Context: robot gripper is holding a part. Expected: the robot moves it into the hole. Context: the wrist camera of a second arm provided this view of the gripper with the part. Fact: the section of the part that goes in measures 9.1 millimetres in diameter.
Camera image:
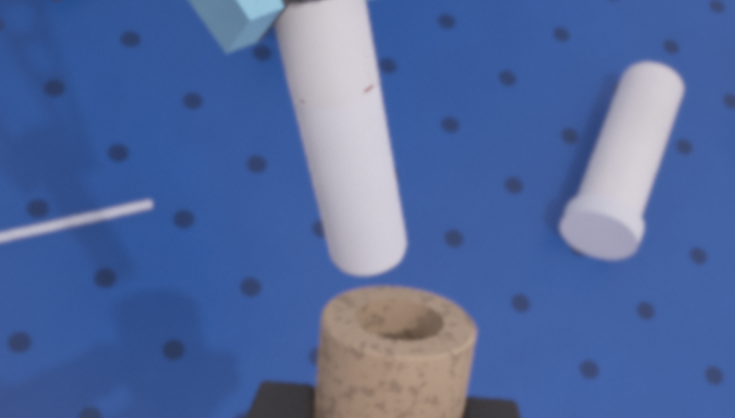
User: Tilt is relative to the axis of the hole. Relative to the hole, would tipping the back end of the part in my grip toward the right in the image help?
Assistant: Yes
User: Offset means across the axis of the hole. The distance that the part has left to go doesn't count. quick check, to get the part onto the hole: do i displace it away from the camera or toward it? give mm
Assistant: away from the camera, 7 mm
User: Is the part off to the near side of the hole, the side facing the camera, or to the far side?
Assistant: near
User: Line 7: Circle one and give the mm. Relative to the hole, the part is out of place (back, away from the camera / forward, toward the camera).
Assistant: Forward, toward the camera, 7 mm
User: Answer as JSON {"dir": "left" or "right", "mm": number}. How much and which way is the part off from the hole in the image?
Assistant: {"dir": "left", "mm": 5}
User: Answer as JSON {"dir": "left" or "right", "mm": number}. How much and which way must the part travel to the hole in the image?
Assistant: {"dir": "right", "mm": 5}
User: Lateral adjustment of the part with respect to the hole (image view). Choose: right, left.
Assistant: Right
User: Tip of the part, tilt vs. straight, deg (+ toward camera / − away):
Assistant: -13°
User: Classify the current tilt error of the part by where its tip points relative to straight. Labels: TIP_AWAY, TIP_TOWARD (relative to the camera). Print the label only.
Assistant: TIP_AWAY
